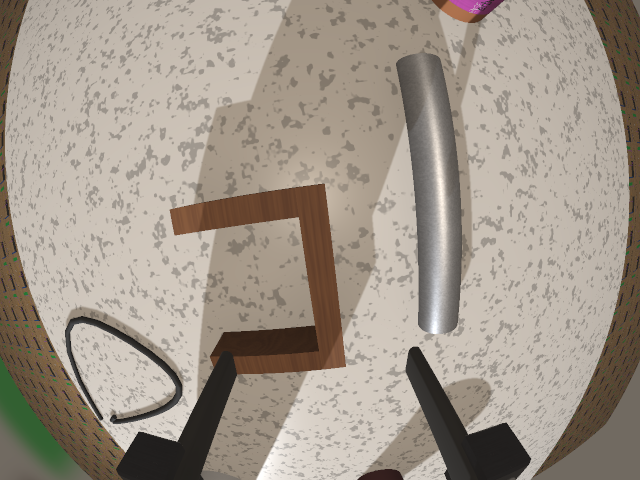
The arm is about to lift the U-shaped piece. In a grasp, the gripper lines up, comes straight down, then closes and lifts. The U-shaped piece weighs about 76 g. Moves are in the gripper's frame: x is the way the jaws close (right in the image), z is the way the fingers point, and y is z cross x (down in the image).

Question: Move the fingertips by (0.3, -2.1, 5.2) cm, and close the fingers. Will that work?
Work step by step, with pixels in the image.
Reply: Open fingertips: (258, 282) and (389, 279)
Their height above the table: 1.8 cm
Way in: clear.
The fingers overlap it by 1.5 cm from their tips.
They meet a corner or a slope.
That's too steep for friction to hold.
Answer: No.

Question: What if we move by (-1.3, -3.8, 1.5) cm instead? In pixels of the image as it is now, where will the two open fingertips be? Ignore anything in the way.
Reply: (207, 276) and (378, 274)

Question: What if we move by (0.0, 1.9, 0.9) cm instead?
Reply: (246, 379) and (396, 376)

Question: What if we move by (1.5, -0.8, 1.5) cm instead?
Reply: (269, 333) and (426, 326)

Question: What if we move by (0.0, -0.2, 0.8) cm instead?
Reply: (239, 350) and (401, 346)

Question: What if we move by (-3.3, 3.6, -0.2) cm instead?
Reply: (191, 408) and (335, 418)

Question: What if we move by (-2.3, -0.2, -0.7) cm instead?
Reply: (186, 363) and (360, 369)

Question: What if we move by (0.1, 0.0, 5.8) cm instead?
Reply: (260, 309) and (382, 306)

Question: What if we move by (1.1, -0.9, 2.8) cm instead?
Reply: (266, 319) and (411, 314)
